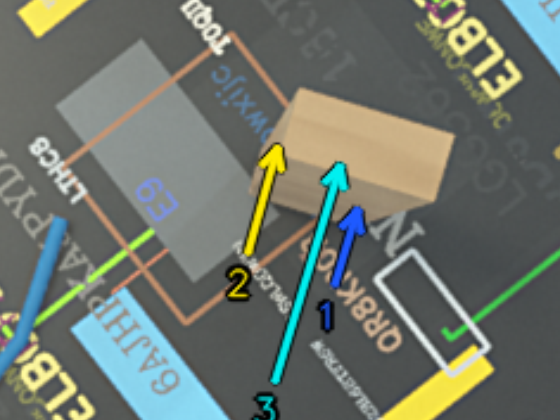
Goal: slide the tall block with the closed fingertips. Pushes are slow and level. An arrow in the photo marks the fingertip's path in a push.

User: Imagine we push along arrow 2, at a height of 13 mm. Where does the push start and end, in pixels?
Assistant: From (248, 252) to (277, 148)

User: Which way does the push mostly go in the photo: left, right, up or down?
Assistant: up

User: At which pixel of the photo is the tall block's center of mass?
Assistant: (331, 170)

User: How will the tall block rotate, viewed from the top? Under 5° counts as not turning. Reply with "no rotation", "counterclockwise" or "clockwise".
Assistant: clockwise
